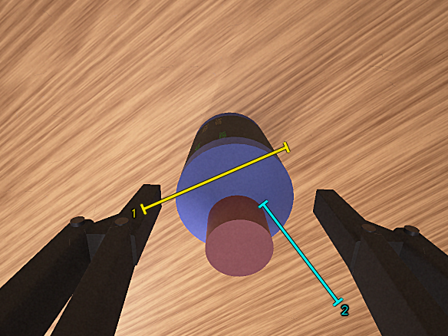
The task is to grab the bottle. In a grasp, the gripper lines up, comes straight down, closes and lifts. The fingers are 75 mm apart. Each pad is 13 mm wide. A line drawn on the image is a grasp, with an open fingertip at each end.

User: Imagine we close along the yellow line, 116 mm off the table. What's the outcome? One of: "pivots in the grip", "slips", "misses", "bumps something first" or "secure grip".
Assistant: slips
